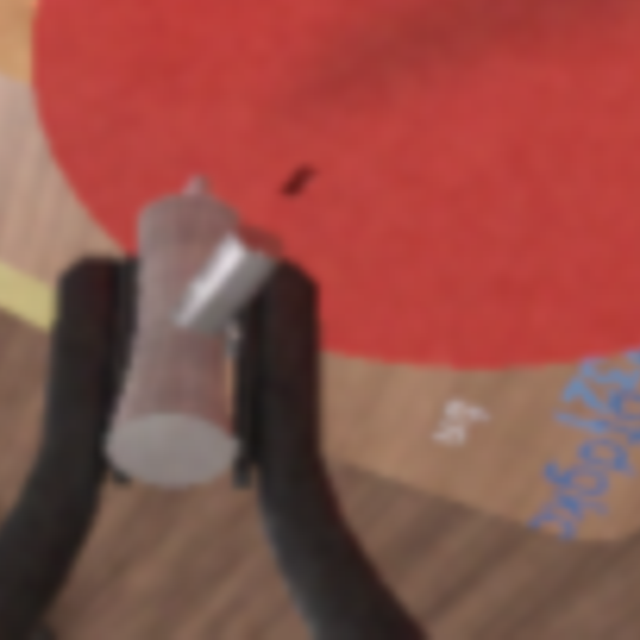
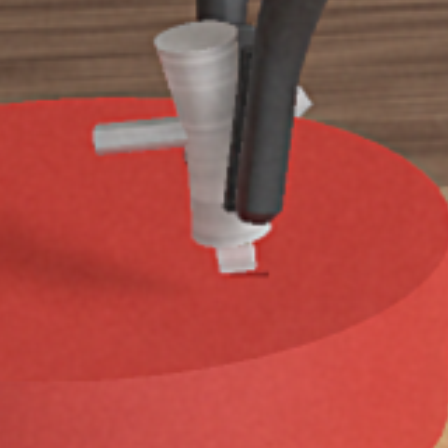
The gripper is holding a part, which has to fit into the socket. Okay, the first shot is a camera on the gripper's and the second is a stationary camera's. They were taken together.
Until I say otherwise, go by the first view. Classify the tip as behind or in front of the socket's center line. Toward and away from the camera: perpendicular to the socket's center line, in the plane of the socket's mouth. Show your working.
The first view: tip at (193, 189), socket at (299, 181)
The second view: tip at (238, 269), socket at (248, 273)
Let g be the gap along the axis, d the offset away from the first view's camera, and s the offset to the right in the first view
s ≈ -9.3 mm
In the first view it looks 0.7 mm out along the axis: 0.78 g + 0.63 d + 0.03 s = 0.7
In the second view it looks -1.2 mm across the axis (right is positive): 0.94 d - 0.35 s = -1.2
Solving: g = 5.1 mm, d = -4.7 mm
Final answer: In front
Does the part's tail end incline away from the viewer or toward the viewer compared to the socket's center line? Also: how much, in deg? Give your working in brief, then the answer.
If it were straight, the part would be seen about 51° from end-on
It's seen about 43° from end-on
Its tail end leans 51 - 43 = 8° toward the viewer, so its tip points away from the viewer
Final answer: Toward, 8 degrees
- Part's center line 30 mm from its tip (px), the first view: (171, 448)
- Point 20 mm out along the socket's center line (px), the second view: (244, 123)
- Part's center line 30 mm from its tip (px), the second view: (196, 38)
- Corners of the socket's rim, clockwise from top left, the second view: (229, 270), (268, 270), (267, 276), (229, 276)
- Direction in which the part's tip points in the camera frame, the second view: [0.09, 0.83, 0.54]
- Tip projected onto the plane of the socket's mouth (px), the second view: (239, 307)
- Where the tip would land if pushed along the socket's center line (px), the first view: (196, 147)
